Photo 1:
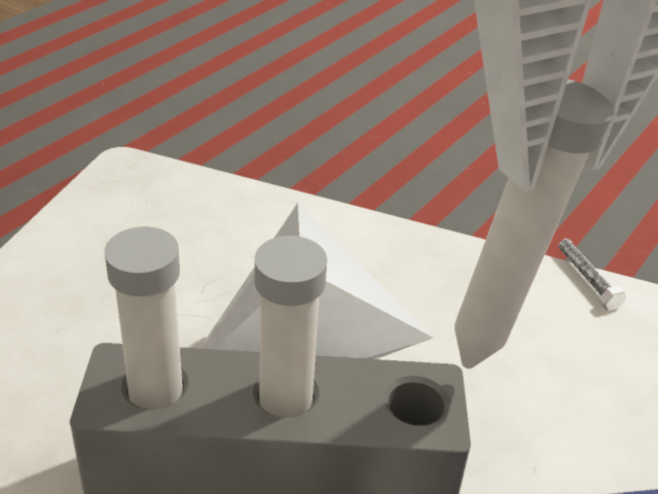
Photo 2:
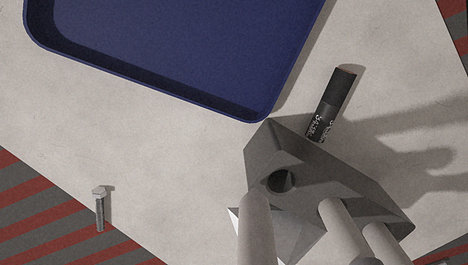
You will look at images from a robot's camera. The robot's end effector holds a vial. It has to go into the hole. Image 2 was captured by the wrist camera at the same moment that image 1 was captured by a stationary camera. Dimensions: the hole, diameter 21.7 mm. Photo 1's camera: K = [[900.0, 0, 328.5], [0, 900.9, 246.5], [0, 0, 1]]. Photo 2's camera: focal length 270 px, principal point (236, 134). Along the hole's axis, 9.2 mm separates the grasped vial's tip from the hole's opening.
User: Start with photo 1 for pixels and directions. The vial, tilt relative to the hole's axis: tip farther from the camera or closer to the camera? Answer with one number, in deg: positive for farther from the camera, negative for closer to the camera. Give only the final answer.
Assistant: 1

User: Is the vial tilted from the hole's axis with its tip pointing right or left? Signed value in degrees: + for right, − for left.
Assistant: -7

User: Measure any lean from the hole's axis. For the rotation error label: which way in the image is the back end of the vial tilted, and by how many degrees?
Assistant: Right, 7°

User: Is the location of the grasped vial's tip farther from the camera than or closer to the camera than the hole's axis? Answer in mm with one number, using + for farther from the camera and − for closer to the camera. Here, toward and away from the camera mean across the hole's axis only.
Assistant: 15.6

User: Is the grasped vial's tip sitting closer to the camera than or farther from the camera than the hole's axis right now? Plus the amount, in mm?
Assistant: Farther, 15.6 mm
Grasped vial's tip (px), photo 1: (467, 363)
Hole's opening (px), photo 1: (416, 400)
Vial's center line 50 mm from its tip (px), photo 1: (505, 270)
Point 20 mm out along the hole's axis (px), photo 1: (423, 364)
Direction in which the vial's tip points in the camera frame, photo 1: [-0.16, 0.74, 0.66]
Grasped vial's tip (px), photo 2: (253, 190)
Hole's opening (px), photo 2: (282, 182)
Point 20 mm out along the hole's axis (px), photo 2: (287, 200)
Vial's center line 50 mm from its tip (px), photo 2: (256, 240)
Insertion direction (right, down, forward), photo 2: [-0.04, -0.43, 0.90]
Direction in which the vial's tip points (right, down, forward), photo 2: [0.03, -0.34, 0.94]
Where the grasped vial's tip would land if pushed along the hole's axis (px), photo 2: (252, 183)
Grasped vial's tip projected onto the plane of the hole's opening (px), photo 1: (464, 380)
